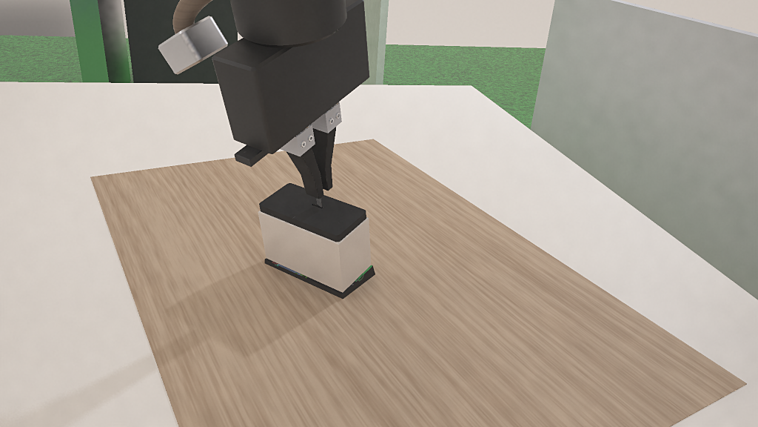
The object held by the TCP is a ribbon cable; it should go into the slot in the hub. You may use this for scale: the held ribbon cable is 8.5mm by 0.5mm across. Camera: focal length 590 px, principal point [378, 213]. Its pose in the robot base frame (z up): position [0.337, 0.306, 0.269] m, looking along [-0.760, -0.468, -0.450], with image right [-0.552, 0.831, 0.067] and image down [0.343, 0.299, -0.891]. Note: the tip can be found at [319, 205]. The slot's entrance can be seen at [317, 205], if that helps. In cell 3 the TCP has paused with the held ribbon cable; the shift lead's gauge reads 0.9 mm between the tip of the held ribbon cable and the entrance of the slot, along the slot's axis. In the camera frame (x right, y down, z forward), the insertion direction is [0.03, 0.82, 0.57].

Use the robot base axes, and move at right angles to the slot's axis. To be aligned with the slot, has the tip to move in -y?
Yes
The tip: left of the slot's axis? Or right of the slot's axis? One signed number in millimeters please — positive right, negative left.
1.7
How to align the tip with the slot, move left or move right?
Left
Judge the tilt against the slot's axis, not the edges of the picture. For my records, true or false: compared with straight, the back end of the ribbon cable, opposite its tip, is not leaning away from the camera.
False
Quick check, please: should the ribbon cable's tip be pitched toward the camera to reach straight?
No
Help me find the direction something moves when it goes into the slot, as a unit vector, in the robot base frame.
[-0.17, 0.00, -0.99]
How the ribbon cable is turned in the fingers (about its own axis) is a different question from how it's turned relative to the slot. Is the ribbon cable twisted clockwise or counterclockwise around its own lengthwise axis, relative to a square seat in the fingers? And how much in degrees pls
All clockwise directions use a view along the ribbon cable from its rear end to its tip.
Hard to tell from this view: somewhere between 46° clockwise and 7° clockwise. A closer look or another angle would help.
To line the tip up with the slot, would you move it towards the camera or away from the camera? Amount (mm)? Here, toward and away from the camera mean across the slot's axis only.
1.4 mm away
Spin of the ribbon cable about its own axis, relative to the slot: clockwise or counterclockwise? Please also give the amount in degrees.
Can't tell exactly from this view: probably between 59° clockwise and 20° clockwise. I'd look again from closer, or from another side.
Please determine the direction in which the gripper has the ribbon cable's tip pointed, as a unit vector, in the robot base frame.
[-0.01, 0.12, -0.99]
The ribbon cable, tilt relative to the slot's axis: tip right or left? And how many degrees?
1° left
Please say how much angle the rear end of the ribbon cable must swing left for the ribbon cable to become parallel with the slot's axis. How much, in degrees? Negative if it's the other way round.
1
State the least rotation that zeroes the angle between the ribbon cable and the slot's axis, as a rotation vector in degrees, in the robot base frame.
[-7, 9, 1]
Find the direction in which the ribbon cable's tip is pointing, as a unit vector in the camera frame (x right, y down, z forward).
[0.04, 0.92, 0.40]
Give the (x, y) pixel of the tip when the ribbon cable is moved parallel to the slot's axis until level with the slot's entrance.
[319, 206]
